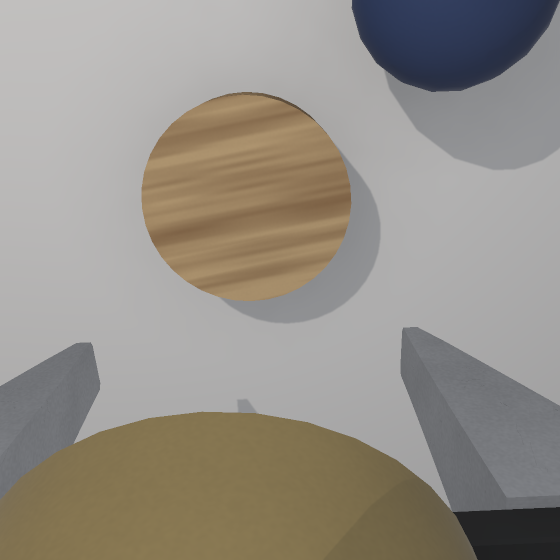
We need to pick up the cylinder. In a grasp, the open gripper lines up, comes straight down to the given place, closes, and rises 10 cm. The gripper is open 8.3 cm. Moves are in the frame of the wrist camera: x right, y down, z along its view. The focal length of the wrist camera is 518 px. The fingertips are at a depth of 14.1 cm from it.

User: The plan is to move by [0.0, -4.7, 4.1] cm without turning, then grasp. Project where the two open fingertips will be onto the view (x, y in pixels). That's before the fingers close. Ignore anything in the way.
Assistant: [136, 212] and [372, 201]

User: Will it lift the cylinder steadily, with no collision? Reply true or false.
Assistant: true
